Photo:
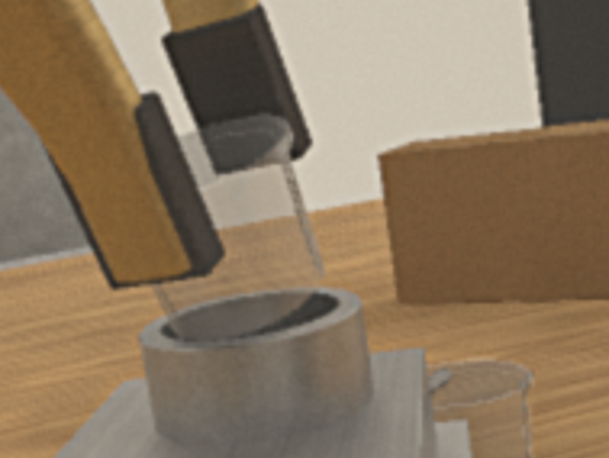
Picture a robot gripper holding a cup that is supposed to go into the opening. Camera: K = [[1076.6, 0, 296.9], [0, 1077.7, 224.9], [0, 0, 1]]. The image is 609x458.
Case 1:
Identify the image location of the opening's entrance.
(250, 315)
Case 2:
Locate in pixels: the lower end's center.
(247, 294)
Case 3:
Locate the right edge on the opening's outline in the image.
(339, 300)
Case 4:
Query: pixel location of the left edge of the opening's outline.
(160, 329)
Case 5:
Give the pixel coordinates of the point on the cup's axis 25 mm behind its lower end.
(194, 165)
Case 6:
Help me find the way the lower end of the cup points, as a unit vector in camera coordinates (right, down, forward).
[0.33, 0.87, 0.37]
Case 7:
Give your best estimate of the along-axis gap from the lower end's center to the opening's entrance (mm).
4.4 mm
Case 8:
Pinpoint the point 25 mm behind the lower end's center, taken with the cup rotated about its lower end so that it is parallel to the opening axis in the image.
(224, 151)
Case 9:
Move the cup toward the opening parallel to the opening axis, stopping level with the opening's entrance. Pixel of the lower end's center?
(251, 319)
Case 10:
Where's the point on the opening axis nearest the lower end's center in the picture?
(246, 290)
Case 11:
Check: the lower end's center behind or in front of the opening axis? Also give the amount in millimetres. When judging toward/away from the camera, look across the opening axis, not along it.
Can't tell exactly from this view: somewhere between 11.0 mm in front and 0.0 mm. A closer look or another angle would help.
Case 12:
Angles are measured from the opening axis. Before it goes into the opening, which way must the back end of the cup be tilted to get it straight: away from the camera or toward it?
The back end must be tilted 13° away from the camera.
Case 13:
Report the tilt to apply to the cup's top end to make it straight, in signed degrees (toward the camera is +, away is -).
-13°
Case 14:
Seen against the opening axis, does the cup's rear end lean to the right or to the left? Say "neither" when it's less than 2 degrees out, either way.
Left
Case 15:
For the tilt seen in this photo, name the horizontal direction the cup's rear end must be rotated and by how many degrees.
Right, 12°
